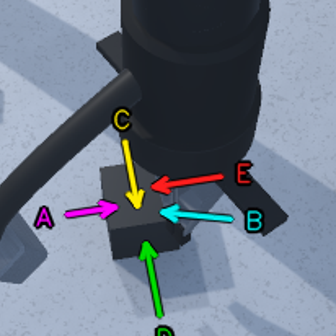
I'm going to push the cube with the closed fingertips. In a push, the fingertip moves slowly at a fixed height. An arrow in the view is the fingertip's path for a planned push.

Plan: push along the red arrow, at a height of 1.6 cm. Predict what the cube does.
It slides, and turns counterclockwise by about 20° (seen from above).
